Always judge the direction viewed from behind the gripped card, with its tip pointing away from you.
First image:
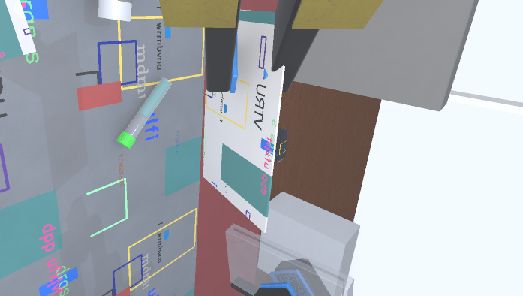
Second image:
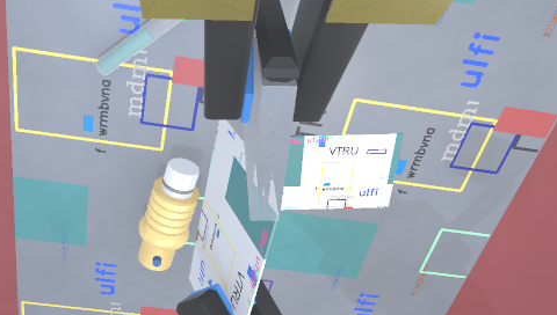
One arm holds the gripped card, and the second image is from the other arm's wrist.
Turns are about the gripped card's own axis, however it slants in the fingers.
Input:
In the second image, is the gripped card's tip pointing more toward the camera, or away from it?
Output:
Toward

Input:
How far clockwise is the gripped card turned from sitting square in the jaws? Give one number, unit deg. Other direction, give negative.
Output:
-30
